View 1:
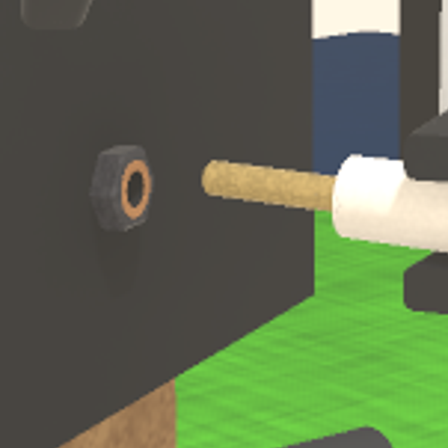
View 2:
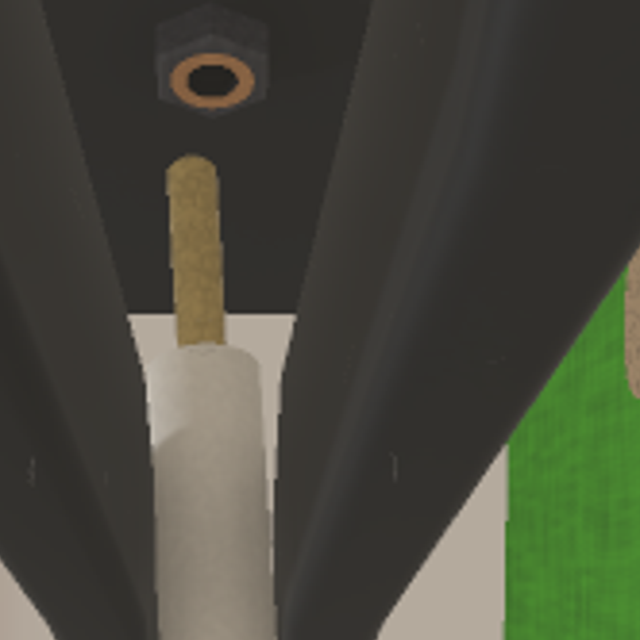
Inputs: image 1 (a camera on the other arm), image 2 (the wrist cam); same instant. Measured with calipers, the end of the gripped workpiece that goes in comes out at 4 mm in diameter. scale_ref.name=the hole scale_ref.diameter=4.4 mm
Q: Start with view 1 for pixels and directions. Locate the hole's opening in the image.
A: (135, 188)
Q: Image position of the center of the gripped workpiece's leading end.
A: (207, 177)
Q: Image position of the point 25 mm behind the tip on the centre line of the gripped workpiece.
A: (408, 204)
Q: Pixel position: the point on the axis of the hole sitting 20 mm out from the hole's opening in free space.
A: (290, 202)
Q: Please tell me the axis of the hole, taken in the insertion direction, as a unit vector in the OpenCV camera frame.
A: [-0.84, -0.10, 0.53]
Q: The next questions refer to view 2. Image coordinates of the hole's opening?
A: (212, 81)
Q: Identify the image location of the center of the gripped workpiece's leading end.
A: (191, 165)
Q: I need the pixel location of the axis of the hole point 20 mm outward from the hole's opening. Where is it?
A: (215, 300)
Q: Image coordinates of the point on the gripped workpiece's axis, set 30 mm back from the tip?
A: (211, 512)
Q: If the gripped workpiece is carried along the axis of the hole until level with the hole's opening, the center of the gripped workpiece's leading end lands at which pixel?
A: (190, 69)
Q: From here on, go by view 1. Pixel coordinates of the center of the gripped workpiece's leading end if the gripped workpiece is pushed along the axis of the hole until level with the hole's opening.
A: (141, 171)
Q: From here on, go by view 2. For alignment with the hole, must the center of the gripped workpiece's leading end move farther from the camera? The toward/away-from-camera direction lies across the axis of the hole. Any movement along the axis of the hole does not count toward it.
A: yes
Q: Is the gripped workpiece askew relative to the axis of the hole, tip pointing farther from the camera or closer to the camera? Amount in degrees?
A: closer, 1.9 deg
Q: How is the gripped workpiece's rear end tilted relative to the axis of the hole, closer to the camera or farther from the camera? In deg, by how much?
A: farther, 1.9 deg
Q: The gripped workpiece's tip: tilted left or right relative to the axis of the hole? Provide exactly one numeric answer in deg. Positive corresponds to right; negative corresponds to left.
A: -2.4
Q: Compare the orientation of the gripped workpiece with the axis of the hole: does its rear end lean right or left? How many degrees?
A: right, 2.4 deg
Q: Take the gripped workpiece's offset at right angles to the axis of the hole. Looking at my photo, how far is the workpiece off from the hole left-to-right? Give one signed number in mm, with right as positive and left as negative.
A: -1.8 mm
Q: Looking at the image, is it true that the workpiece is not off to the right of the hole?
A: Yes
